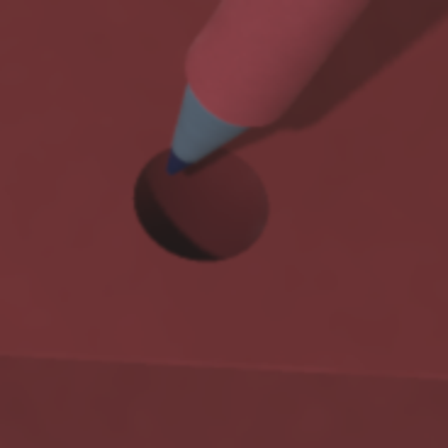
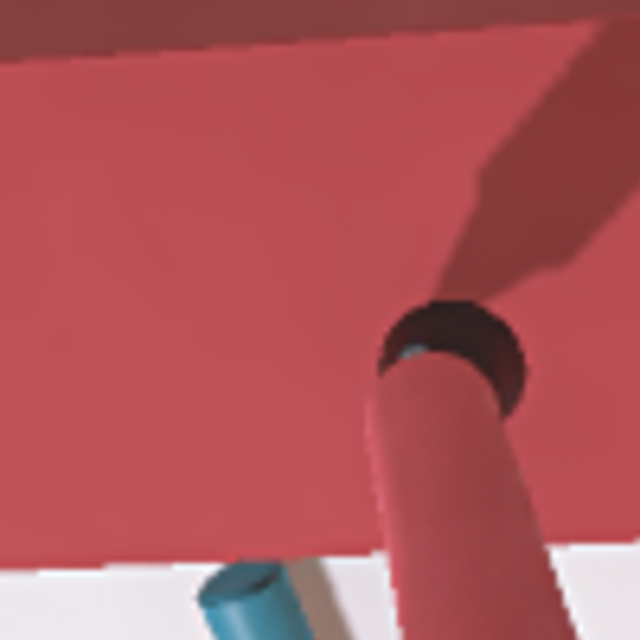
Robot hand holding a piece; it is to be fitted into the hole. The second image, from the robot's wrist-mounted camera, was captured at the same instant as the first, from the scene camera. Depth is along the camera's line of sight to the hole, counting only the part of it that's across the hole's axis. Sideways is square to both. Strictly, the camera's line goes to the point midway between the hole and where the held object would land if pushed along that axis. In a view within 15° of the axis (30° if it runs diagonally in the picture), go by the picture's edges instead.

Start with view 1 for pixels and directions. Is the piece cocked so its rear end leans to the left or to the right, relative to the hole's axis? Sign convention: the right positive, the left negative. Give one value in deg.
10.2
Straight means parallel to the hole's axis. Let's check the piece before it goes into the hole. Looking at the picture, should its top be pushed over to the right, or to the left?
Left
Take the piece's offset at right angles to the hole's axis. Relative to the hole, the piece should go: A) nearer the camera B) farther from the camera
A
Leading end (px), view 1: (171, 170)
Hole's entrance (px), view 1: (201, 202)
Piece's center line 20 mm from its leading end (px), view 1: (244, 69)
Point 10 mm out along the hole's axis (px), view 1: (219, 152)
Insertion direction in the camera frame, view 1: [-0.05, 0.39, 0.92]
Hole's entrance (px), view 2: (452, 370)
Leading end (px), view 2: (413, 348)
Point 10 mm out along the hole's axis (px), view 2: (442, 408)
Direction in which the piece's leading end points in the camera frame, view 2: [-0.14, -0.44, 0.89]
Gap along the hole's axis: 1.3 mm
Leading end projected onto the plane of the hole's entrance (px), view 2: (415, 344)
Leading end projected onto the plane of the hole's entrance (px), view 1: (169, 176)
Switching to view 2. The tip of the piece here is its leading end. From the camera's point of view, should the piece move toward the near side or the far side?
Toward the far side.
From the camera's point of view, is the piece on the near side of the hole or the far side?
The near side.
